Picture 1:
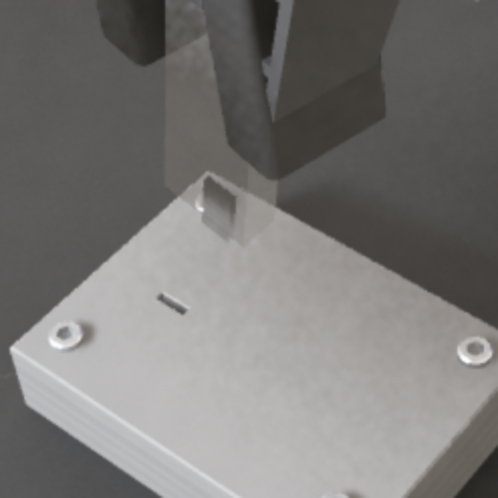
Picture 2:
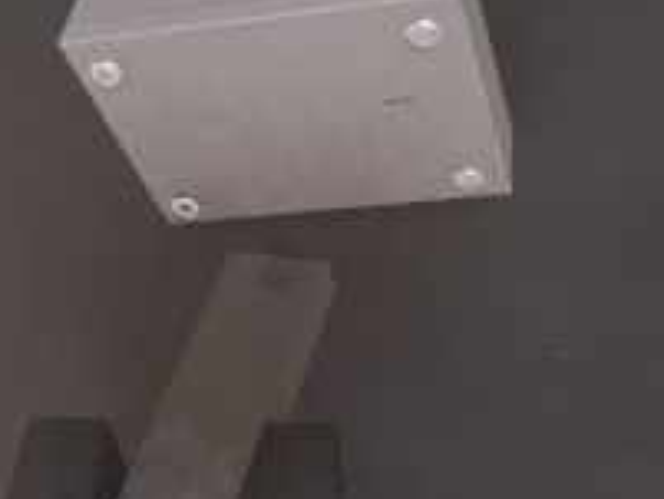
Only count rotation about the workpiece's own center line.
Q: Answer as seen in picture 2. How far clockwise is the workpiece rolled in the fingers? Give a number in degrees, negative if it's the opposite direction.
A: -12
